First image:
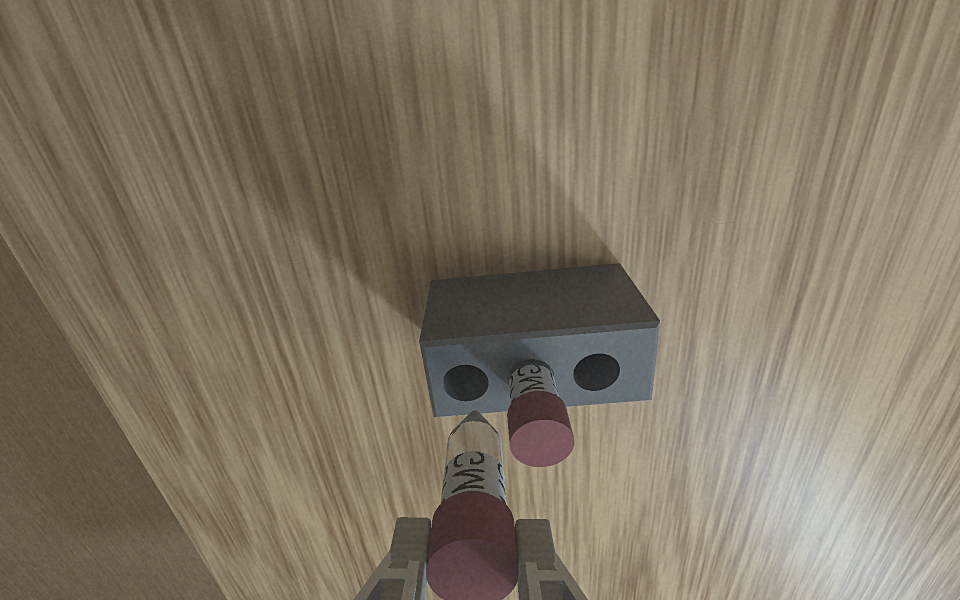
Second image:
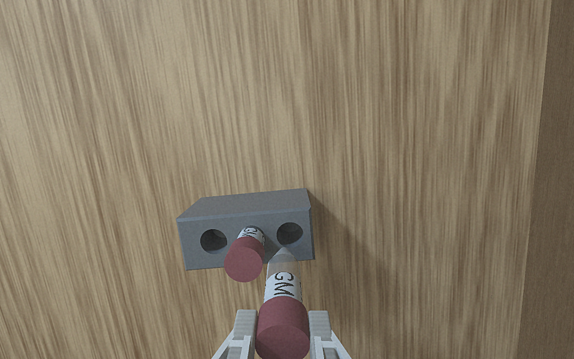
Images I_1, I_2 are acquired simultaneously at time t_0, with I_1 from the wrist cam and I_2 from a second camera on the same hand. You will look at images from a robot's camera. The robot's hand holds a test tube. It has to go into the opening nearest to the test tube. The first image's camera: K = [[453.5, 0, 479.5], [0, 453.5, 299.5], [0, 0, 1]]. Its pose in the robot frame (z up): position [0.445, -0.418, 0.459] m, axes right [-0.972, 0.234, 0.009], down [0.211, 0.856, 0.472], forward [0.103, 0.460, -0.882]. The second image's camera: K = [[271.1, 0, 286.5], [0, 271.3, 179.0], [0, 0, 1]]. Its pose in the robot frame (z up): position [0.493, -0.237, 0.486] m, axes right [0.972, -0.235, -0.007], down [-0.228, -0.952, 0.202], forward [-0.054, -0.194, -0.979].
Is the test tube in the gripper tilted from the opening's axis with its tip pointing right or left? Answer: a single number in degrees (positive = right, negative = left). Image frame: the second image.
-1

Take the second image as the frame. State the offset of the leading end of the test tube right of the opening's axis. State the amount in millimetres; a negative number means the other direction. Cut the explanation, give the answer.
-3.7

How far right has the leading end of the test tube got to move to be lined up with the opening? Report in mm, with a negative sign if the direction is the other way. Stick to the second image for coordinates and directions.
3.7

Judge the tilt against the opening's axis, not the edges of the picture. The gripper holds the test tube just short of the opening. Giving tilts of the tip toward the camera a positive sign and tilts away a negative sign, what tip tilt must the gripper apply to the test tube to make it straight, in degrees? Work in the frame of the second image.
-8°

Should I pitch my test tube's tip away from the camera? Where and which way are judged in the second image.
Yes.
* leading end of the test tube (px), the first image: [474, 415]
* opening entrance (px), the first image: [465, 383]
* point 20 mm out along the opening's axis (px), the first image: [464, 418]
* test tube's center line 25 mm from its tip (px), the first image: [474, 463]
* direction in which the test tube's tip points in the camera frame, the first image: [0.00, -0.34, 0.94]
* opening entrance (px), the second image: [290, 235]
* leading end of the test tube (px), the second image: [283, 250]
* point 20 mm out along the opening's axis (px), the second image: [290, 248]
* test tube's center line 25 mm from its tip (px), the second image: [283, 279]
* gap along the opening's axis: 19.8 mm
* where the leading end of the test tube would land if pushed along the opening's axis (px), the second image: [284, 236]
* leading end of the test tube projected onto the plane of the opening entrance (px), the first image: [475, 380]
